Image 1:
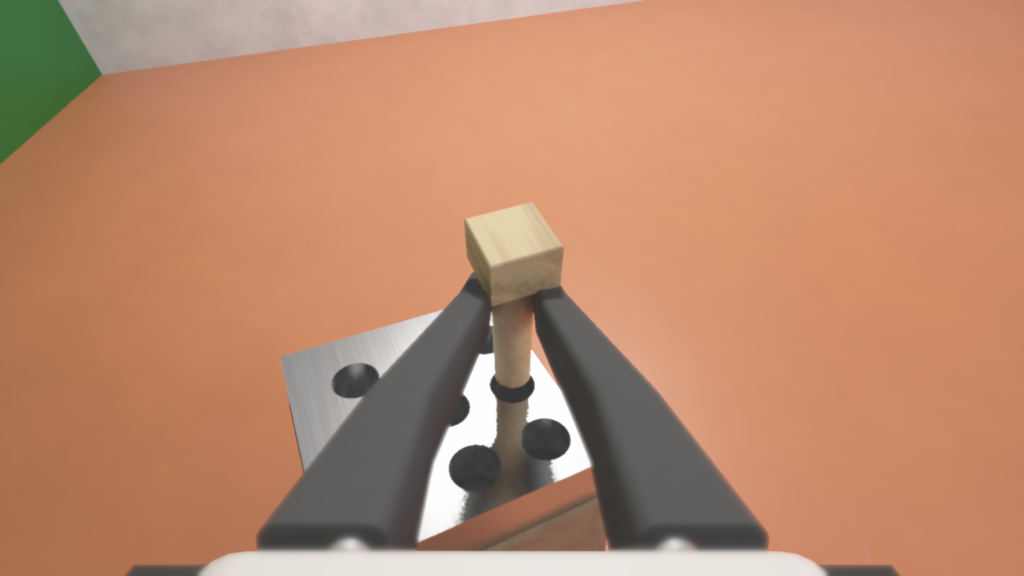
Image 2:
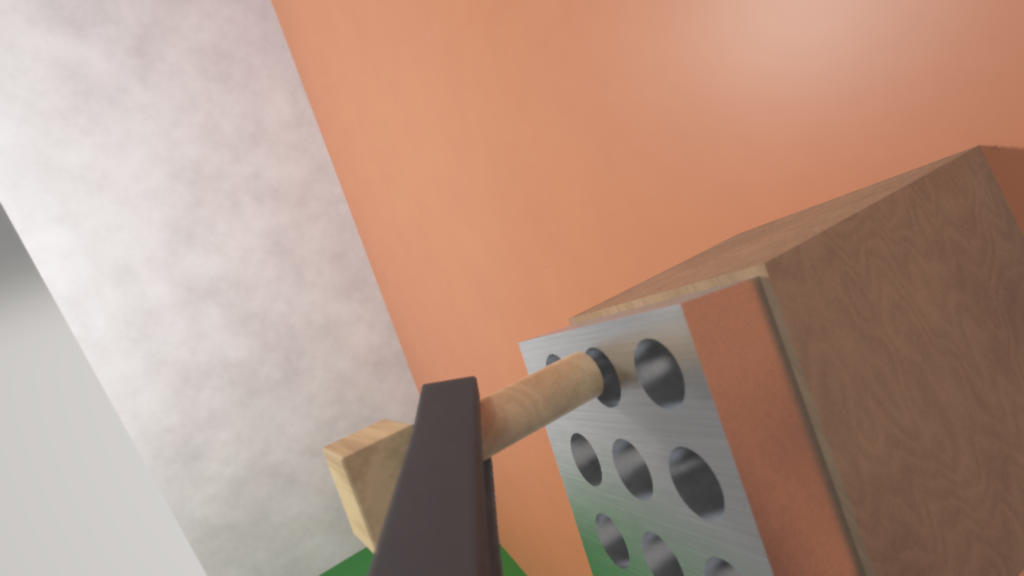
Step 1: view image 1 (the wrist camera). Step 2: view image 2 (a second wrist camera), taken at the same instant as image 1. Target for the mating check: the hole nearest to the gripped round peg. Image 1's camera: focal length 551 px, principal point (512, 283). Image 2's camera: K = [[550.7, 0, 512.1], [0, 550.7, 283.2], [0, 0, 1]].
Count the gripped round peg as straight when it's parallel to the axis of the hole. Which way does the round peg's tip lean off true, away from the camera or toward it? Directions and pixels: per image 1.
Away

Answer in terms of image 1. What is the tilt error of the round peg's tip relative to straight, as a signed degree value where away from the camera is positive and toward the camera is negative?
+8°

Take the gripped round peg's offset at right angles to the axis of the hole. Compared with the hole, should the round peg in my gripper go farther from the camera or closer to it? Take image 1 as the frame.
It should go closer to the camera.

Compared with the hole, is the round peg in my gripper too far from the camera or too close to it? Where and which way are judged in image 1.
It's too far from the camera.

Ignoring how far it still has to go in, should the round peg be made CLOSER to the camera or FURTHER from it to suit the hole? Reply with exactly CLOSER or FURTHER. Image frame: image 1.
CLOSER
